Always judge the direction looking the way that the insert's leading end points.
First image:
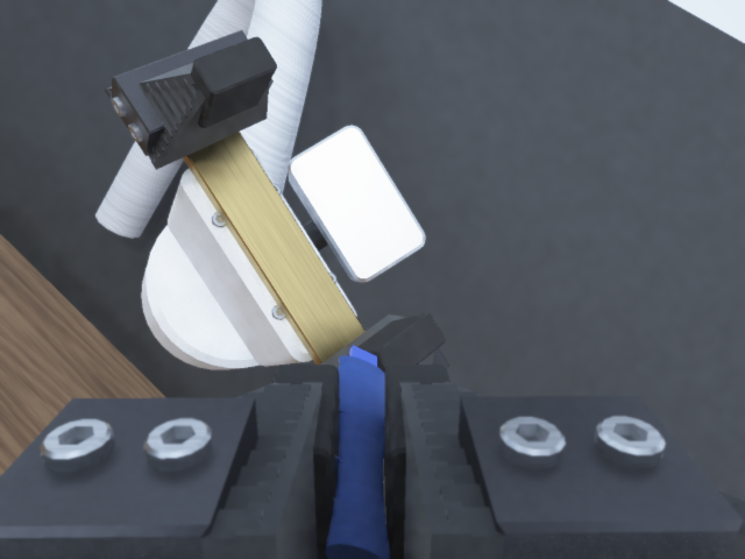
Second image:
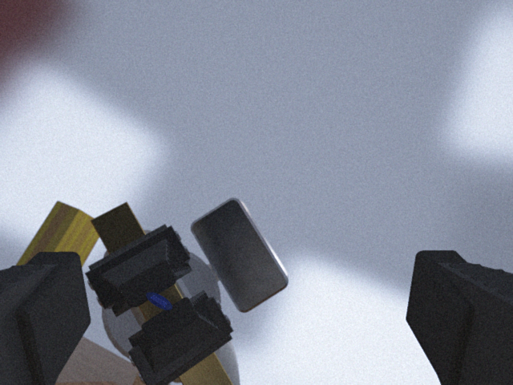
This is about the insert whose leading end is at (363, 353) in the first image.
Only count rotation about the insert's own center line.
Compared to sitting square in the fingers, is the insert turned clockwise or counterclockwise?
clockwise
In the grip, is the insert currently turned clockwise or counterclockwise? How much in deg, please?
28.0° clockwise
